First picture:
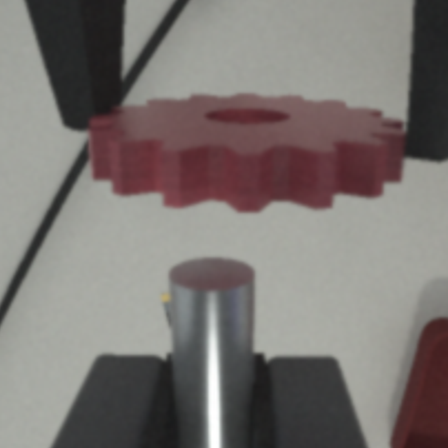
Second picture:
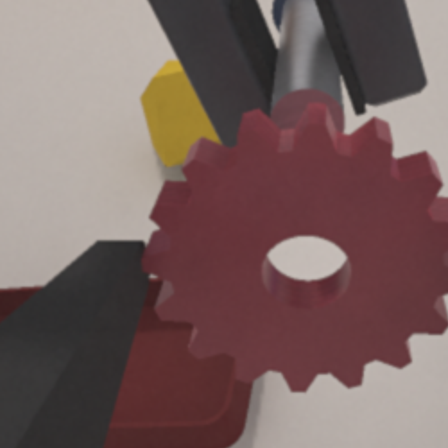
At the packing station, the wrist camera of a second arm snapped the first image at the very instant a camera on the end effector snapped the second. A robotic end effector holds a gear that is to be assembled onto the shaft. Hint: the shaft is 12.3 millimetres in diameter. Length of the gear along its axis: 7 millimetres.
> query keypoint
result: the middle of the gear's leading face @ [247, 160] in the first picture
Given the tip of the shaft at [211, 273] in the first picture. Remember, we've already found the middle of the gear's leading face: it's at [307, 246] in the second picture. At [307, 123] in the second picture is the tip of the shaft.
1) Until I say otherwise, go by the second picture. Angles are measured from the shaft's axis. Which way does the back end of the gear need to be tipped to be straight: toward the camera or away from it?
The back end needs to be tipped away from the camera.

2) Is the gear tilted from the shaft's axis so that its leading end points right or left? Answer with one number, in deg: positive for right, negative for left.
+1.0

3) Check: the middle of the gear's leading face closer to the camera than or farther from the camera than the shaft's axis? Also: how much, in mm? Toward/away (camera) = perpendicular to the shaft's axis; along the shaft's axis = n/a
15.0 mm farther

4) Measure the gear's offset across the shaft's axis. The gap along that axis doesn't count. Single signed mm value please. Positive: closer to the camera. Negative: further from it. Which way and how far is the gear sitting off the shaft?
-15.0
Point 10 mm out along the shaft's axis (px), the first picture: [211, 204]
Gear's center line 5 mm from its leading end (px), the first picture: [247, 129]
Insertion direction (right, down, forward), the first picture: [0.00, 0.92, 0.40]
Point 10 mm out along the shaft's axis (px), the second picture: [307, 153]
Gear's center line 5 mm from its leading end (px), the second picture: [306, 264]
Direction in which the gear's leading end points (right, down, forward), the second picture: [0.00, -0.47, 0.88]
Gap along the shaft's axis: 13.1 mm
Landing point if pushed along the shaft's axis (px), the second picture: [307, 201]
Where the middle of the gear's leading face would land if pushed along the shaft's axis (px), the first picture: [246, 239]
